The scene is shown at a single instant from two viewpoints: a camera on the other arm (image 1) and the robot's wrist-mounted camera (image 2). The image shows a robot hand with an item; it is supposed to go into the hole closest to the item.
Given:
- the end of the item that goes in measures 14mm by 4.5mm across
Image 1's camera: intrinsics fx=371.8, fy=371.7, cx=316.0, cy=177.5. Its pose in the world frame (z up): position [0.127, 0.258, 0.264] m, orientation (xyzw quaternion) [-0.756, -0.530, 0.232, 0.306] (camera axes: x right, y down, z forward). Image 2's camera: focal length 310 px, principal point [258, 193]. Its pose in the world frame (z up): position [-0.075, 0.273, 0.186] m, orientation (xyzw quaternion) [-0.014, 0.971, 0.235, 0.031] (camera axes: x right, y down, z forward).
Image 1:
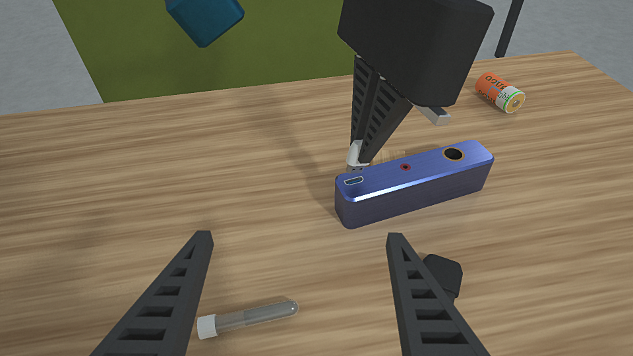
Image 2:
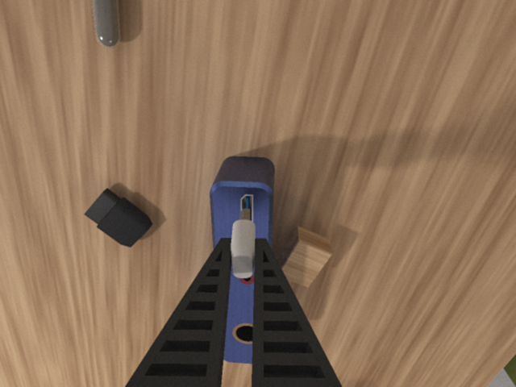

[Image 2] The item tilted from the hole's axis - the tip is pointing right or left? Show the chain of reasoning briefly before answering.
Tip at [245, 219]
20 mm back along its center line: [243, 253]
If it were straight, that would be at [240, 244]
The difference has a component of 4.7 px right
At about 2.4 px/mm, that's 4.7 / 2.4 = 2.0 mm
Its rear end leans asin(2.0 / 20) = 6° that way, so its tip points left
So: left
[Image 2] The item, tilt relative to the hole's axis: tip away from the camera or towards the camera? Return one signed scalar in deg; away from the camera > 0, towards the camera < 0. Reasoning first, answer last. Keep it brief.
If it were straight, the item would be seen about 32° from end-on
It's seen about 46° from end-on
Its rear end leans 46 - 32 = 14° away from the camera, so its tip points towards the camera
So: -14
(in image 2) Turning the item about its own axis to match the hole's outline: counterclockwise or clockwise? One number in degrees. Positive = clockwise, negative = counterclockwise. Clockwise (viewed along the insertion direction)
0
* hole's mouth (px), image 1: [354, 180]
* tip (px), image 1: [354, 171]
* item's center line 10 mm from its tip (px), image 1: [357, 161]
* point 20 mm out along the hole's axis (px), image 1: [355, 162]
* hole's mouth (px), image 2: [246, 208]
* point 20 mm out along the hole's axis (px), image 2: [242, 231]
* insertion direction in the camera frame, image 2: [0.07, -0.46, 0.89]
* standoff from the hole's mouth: 9.9 mm
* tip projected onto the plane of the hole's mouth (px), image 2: [247, 208]
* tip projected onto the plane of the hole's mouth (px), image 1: [354, 180]
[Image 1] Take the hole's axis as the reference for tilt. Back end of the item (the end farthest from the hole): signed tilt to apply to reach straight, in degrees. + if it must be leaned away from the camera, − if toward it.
-9°
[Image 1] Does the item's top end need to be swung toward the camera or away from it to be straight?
The top end needs to be swung toward the camera.
